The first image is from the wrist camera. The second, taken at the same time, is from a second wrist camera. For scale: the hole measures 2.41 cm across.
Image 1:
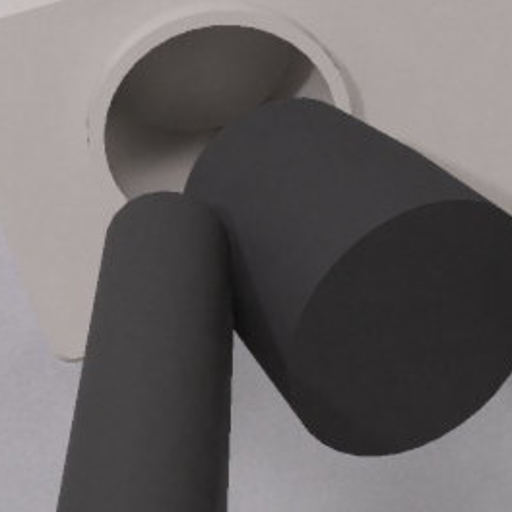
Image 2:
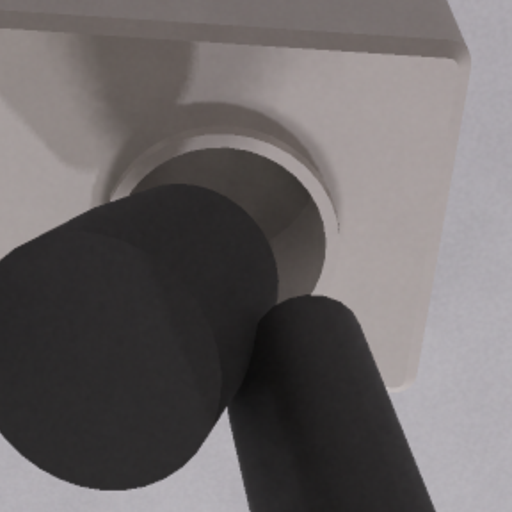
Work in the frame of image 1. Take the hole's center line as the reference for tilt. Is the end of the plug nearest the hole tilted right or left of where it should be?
left
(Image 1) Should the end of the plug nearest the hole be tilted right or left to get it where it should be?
right
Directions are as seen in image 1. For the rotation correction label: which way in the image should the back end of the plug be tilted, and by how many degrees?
Left, 17°
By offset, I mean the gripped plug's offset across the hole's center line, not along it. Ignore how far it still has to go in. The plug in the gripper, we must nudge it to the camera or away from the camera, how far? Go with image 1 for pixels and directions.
To the camera, 1.8 mm.
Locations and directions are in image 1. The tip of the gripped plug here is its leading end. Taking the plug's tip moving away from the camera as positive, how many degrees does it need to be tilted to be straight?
6°
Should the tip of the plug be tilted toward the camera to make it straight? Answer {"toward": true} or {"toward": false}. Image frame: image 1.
{"toward": false}
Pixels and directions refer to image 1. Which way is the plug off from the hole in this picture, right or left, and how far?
Right, 3.4 mm
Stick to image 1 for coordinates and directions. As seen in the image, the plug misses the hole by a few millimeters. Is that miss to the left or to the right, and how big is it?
To the right, 3.4 mm
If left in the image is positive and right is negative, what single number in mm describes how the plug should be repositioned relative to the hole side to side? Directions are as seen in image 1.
+3.4 mm
